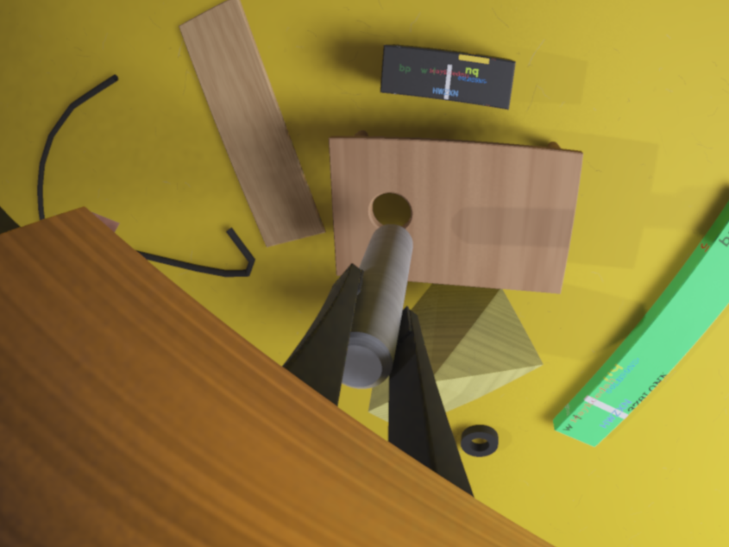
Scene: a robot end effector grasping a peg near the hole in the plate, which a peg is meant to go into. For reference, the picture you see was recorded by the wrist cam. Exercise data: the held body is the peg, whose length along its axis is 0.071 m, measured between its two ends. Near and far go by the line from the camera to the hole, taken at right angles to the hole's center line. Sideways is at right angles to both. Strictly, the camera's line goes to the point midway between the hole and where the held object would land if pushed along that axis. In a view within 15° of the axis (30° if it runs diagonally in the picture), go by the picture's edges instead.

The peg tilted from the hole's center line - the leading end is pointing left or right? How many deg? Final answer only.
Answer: left, 2 degrees

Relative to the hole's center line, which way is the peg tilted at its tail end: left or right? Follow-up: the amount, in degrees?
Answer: right, 2 degrees

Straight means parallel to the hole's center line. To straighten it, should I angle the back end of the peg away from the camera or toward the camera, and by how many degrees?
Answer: Away from the camera, 5 degrees

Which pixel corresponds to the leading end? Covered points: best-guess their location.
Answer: (392, 242)

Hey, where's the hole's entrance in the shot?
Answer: (390, 212)

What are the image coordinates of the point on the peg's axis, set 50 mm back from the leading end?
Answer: (371, 315)

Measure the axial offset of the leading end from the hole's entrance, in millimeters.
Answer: 18.7 mm

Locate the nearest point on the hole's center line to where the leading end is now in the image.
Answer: (381, 232)

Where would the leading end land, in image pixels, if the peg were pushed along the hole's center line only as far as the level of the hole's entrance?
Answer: (400, 221)

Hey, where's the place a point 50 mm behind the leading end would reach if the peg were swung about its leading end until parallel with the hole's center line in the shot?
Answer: (358, 326)
